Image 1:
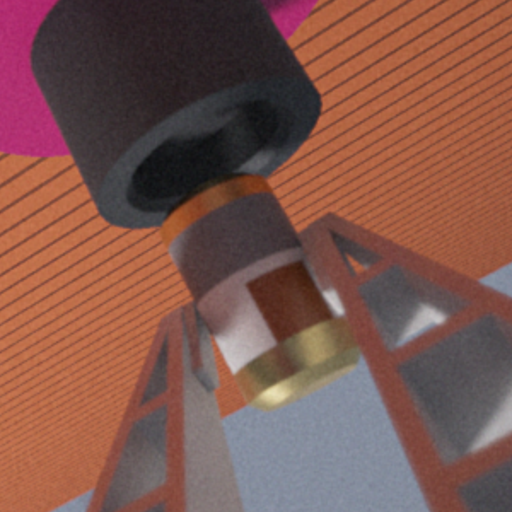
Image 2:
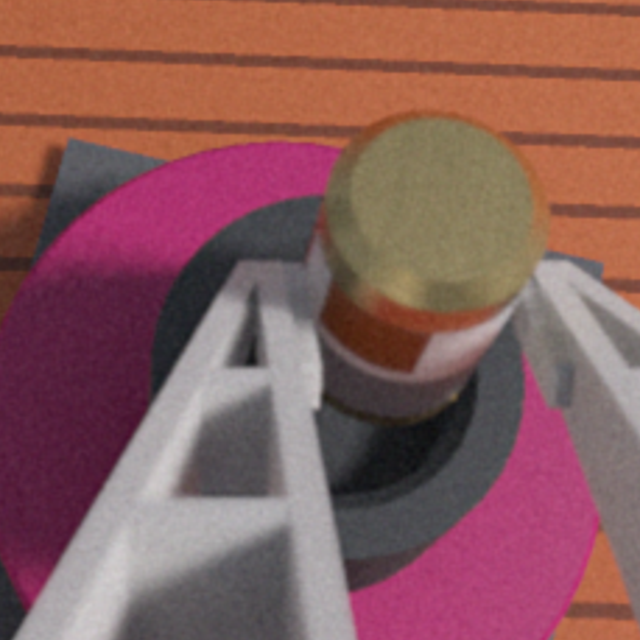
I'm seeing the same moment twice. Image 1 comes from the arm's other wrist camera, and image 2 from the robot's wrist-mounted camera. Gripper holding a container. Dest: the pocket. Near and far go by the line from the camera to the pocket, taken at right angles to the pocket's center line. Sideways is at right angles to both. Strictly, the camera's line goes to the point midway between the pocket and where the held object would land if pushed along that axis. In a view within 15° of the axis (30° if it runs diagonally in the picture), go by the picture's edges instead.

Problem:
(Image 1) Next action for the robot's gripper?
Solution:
Tilt the container's rear end 4 degrees towards the camera, pivoting on its leading end. Shift the container 4 mm right. Then slide it straight in.
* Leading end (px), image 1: (207, 198)
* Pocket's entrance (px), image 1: (210, 159)
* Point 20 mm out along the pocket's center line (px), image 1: (265, 259)
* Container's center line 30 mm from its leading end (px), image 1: (294, 356)
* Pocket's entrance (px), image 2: (338, 367)
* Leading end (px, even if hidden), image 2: (378, 342)
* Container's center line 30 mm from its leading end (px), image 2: (430, 224)
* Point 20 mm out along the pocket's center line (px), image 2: (364, 312)
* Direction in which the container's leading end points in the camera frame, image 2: [-0.04, 0.46, 0.89]
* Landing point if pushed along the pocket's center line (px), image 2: (371, 355)
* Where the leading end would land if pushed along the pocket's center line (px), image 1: (194, 174)
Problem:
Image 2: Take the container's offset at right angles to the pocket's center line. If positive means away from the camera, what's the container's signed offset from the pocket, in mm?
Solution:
+3 mm
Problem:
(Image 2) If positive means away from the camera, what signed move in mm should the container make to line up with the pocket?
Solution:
-3 mm
